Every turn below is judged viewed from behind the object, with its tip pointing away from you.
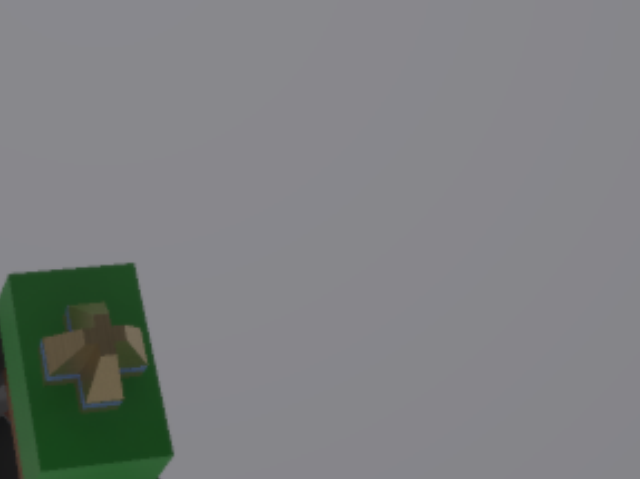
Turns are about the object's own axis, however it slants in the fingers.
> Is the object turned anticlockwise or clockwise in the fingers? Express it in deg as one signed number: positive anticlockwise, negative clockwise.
+32

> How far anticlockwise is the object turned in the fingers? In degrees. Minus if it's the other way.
+32
